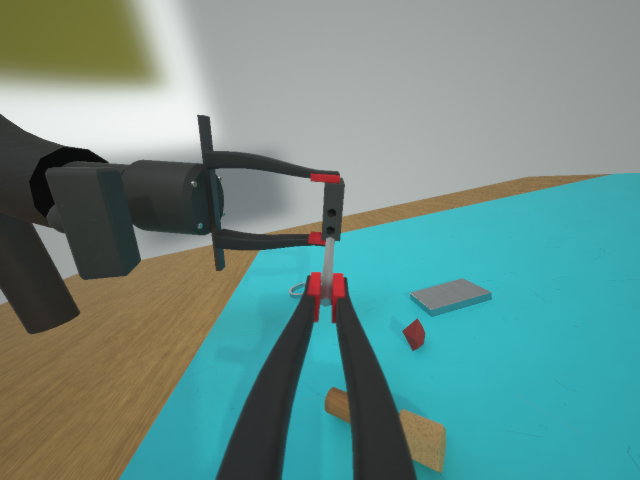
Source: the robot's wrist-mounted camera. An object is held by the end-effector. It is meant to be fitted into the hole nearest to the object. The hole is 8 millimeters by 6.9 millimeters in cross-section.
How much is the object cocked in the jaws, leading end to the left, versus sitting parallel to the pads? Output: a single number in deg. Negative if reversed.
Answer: -1

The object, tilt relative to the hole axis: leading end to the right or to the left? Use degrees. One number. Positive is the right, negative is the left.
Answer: +1

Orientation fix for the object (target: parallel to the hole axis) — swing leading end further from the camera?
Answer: Yes

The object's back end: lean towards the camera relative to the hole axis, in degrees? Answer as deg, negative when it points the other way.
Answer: -9

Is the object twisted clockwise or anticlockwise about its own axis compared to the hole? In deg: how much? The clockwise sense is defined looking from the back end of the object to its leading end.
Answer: Unclear from this view: probably between 7 degrees clockwise and 21 degrees anticlockwise. I'd look again from closer, or from another side.
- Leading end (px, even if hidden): [330, 240]
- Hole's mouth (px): [330, 230]
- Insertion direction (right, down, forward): [0.04, -0.36, 0.93]
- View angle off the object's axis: 29 degrees

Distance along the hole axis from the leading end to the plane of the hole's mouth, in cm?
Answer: Unclear from this far: about 1.10 to 3.20 cm. A closer look would help.
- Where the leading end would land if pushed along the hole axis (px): [330, 234]
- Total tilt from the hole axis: 9 degrees
